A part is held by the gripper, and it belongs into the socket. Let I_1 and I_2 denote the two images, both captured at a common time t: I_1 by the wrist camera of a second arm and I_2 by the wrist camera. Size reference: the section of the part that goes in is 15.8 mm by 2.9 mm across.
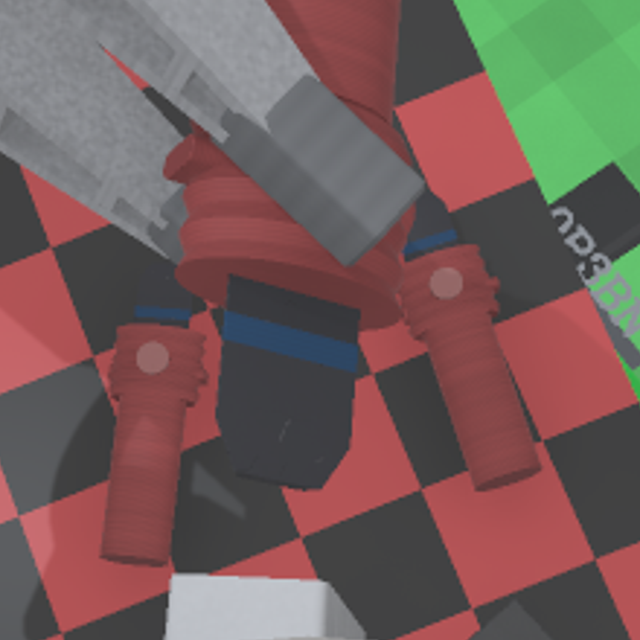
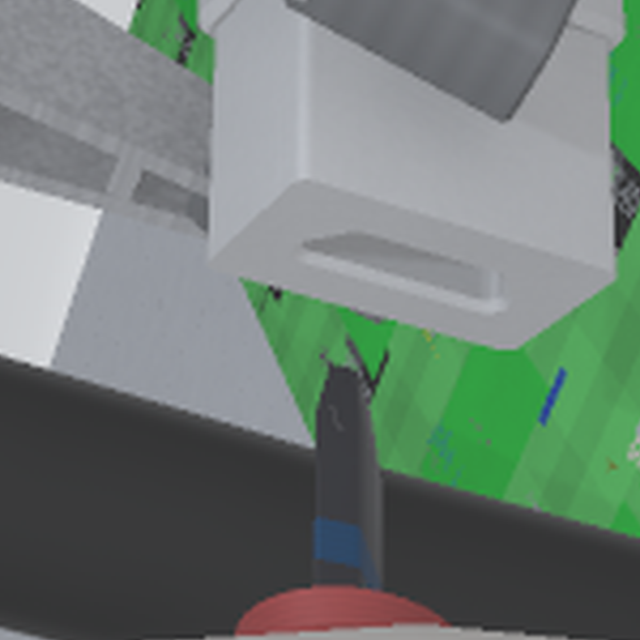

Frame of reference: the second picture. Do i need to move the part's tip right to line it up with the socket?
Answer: yes

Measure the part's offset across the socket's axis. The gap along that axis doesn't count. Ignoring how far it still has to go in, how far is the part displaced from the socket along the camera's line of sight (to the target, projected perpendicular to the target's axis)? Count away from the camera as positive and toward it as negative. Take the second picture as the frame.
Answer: -3 mm

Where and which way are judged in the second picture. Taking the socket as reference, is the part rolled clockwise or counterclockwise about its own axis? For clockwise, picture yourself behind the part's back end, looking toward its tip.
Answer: clockwise

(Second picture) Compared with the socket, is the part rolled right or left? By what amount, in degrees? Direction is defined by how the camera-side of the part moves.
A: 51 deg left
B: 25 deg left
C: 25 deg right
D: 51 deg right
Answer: D
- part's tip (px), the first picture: [274, 482]
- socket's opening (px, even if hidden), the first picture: [274, 605]
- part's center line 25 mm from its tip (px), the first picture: [293, 254]
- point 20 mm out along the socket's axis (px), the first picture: [290, 421]
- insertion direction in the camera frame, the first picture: [-0.09, 0.97, -0.23]
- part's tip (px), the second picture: [352, 393]
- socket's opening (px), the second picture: [412, 270]
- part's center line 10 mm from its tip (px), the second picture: [351, 517]
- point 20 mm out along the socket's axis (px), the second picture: [413, 509]
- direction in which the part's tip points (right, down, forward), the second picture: [0.01, -0.91, 0.41]
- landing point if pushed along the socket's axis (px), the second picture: [353, 253]
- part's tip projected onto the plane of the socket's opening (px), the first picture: [264, 595]
